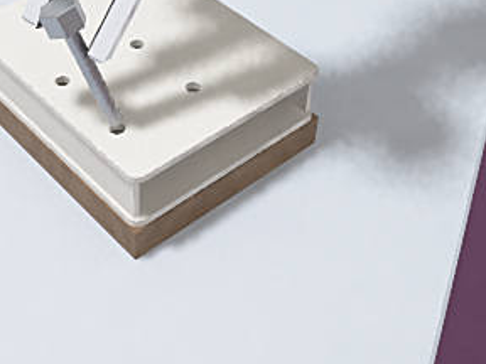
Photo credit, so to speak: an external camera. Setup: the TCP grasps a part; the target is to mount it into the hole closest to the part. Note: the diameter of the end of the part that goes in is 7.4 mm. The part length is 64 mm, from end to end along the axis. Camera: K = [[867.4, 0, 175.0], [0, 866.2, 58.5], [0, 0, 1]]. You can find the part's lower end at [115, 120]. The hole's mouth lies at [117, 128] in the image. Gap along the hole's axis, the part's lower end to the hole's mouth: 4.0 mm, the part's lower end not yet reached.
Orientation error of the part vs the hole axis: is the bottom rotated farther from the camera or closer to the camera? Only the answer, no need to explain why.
Closer
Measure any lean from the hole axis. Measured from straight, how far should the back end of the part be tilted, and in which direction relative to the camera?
6°, toward the camera
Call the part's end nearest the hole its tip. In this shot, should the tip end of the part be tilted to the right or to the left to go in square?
It should be tilted to the left.
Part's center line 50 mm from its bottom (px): [71, 33]
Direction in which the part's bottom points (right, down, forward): [0.34, 0.78, 0.53]
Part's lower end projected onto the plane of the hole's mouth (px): [116, 127]
